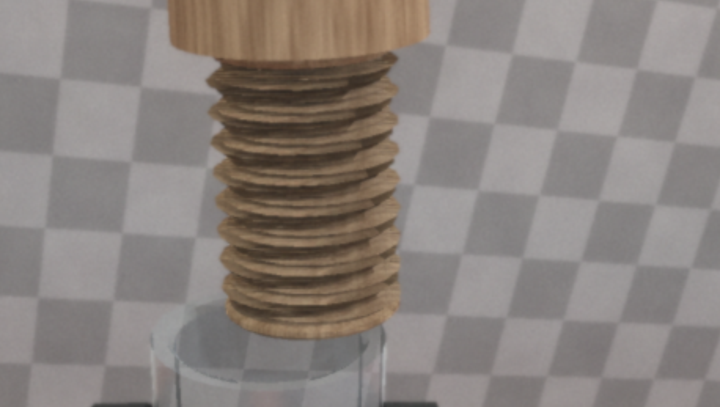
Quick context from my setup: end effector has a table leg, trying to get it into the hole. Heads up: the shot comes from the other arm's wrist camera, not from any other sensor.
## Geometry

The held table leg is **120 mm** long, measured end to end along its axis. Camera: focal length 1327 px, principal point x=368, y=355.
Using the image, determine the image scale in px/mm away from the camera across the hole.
5.0

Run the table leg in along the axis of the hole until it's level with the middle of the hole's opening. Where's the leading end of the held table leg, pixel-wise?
x=313, y=327

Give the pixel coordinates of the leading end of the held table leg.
x=313, y=308

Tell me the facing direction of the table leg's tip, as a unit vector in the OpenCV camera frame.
[0.03, 0.92, 0.40]

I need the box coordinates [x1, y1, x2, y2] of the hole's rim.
[174, 296, 362, 378]

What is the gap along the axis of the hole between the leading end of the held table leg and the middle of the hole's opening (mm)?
1.9 mm

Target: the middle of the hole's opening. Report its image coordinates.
x=268, y=335

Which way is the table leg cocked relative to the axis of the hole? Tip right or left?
right

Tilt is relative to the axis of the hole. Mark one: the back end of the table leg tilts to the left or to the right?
left

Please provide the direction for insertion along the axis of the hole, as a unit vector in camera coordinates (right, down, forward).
[-0.02, 0.89, 0.45]

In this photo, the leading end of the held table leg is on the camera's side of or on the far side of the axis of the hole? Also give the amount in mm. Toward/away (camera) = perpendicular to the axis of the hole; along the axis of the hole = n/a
far side, 1.5 mm

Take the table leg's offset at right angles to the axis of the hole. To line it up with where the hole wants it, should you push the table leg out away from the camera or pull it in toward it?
Pull in

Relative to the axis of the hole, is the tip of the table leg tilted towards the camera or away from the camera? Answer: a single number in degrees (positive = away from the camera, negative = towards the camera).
-3.3

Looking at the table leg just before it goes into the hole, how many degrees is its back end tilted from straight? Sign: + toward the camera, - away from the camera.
-3.3°

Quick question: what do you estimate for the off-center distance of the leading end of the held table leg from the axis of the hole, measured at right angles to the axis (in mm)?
4.2 mm
